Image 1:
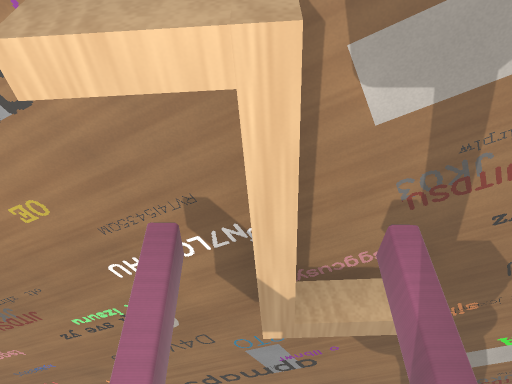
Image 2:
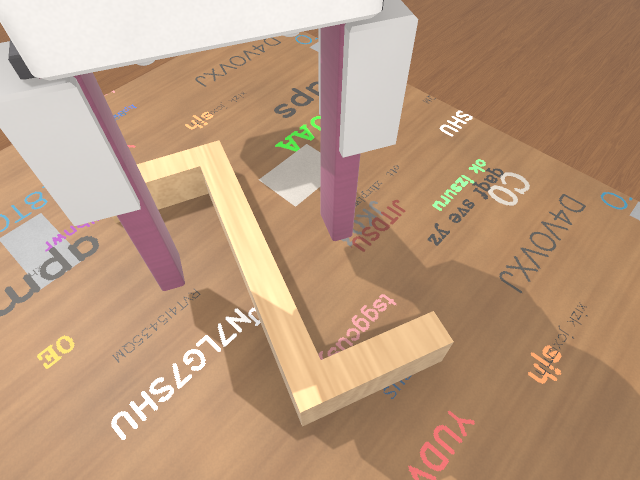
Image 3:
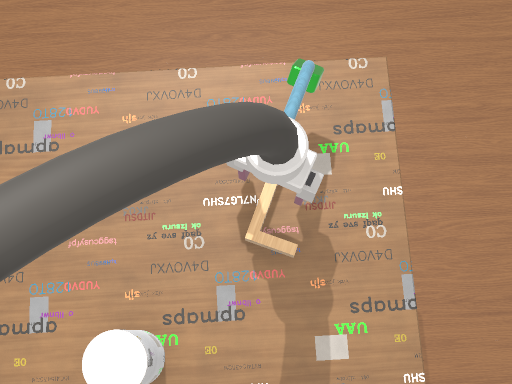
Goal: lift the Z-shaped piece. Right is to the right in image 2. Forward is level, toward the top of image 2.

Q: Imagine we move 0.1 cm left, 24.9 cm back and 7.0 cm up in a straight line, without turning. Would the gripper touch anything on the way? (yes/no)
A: yes
